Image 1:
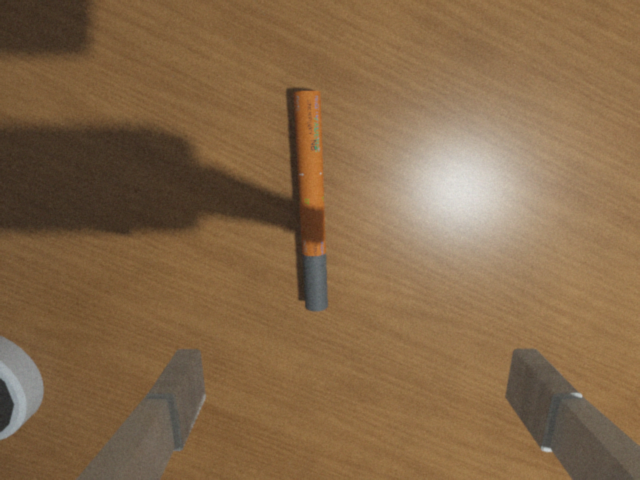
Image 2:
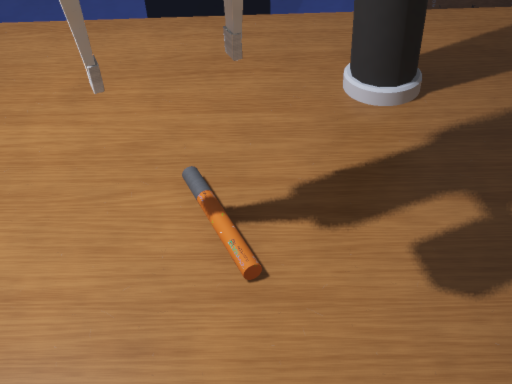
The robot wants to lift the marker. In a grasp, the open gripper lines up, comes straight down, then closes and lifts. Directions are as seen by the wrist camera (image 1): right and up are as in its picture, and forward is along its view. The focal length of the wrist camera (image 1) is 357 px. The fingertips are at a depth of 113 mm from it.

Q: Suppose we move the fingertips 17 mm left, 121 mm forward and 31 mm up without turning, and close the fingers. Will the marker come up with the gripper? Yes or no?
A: No

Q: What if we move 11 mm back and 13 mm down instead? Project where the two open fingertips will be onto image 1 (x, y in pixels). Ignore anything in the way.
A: [191, 432] and [528, 432]

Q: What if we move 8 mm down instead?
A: [204, 398] and [509, 398]

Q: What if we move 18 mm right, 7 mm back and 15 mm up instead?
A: [256, 332] and [580, 331]

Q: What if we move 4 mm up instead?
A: [203, 361] and [508, 361]
